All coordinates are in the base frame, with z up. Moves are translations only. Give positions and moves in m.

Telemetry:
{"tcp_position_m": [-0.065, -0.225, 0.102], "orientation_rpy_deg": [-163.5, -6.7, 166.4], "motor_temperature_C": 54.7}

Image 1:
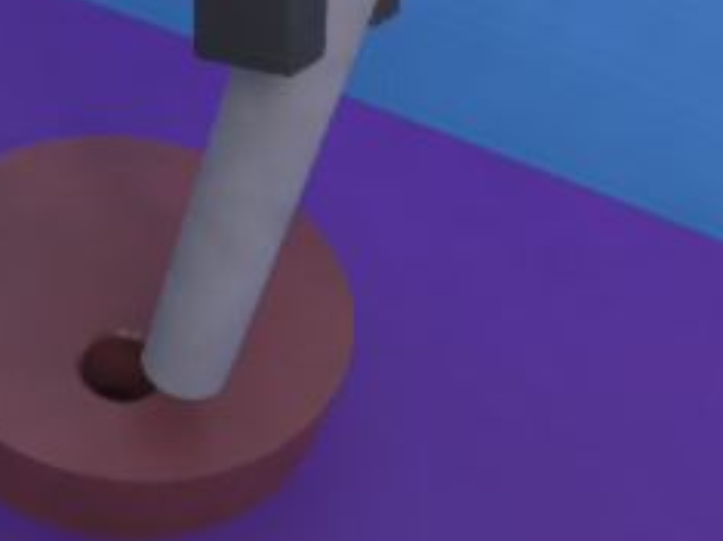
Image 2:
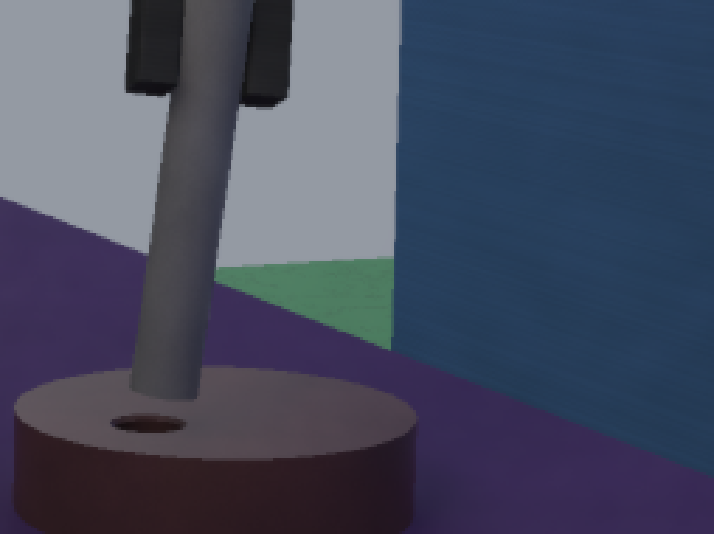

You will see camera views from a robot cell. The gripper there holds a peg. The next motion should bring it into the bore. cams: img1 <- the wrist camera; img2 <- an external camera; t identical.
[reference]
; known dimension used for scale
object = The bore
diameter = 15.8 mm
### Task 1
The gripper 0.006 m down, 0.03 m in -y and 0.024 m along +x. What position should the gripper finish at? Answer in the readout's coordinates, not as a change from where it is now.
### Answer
[-0.041, -0.255, 0.096]
